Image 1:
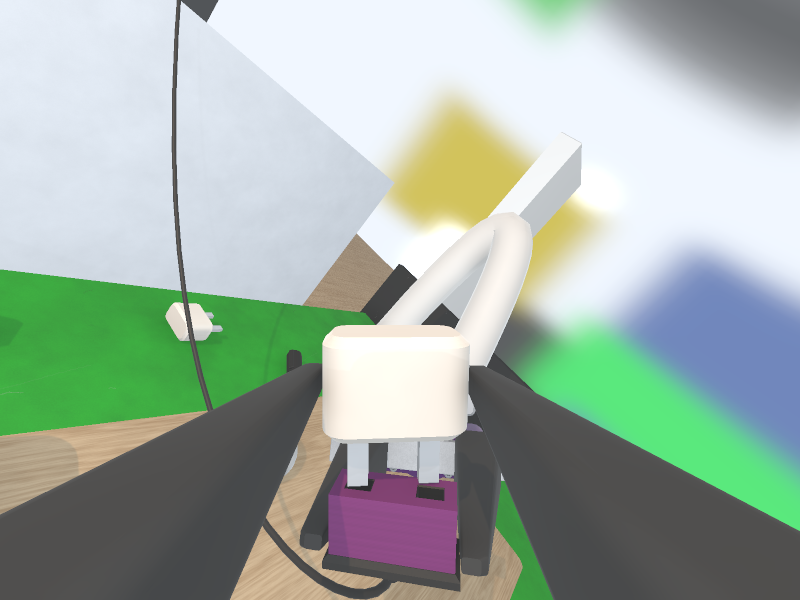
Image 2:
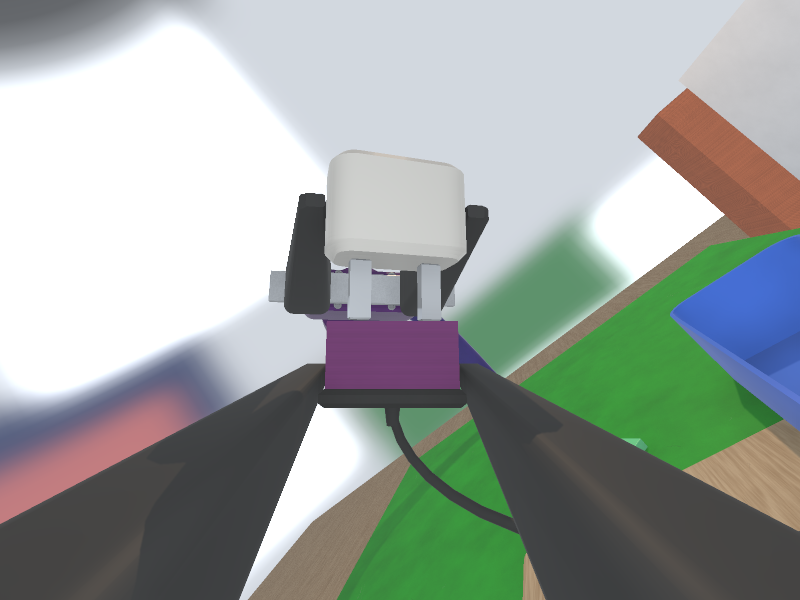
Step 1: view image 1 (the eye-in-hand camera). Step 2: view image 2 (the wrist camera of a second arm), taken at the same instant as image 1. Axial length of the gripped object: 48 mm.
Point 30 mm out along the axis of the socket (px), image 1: [396, 393]
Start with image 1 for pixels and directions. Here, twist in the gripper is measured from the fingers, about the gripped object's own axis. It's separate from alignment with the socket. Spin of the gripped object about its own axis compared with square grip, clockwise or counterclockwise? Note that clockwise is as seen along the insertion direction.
Counterclockwise
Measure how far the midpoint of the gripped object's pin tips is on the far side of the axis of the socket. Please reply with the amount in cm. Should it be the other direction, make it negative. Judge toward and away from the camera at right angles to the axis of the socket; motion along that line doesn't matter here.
0.22
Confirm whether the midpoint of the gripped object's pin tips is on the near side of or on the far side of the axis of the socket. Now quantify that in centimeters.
Far side, 0.22 cm
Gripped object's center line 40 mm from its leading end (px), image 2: [395, 195]
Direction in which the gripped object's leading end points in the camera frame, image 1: [-0.02, 1.00, 0.09]
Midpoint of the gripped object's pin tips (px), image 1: [393, 481]
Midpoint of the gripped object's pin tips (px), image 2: [395, 320]
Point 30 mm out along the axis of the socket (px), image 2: [392, 229]
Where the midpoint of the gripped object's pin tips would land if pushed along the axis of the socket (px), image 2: [395, 322]
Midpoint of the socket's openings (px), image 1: [394, 488]
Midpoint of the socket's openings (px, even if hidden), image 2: [392, 323]
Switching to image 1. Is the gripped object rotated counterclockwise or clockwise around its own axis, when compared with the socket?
Counterclockwise
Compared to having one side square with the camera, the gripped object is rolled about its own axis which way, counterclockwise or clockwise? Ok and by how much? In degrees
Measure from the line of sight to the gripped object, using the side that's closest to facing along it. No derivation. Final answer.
Counterclockwise, 6.1°
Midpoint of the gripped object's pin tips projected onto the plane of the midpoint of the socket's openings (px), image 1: [393, 483]
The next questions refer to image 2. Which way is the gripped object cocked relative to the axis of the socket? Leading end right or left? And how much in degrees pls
0.0°
